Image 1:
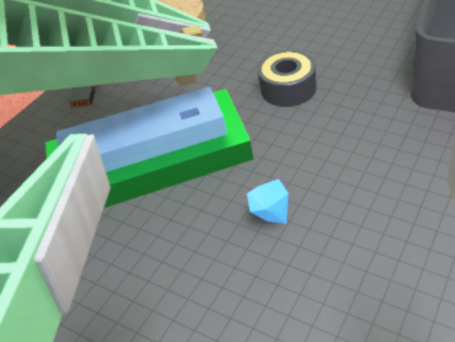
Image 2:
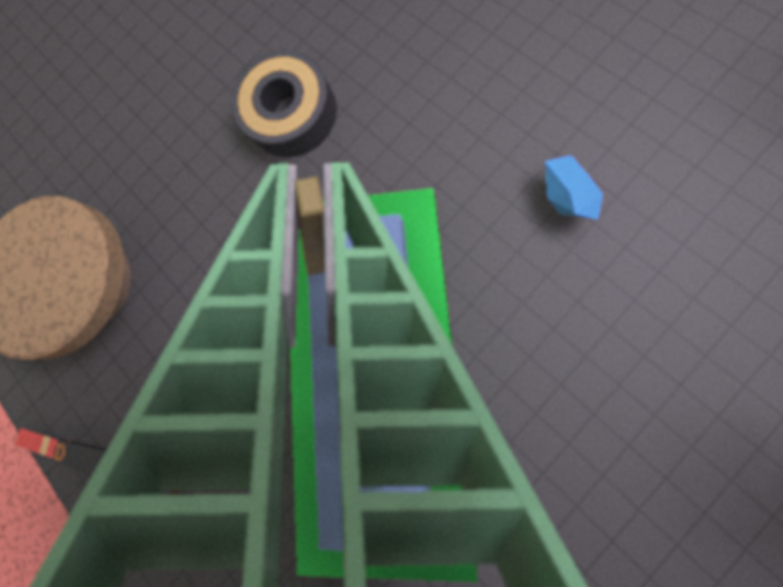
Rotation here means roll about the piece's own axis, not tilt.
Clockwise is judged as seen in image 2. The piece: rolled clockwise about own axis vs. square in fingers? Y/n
no

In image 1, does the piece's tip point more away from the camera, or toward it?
away

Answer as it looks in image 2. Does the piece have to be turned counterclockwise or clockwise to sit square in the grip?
clockwise
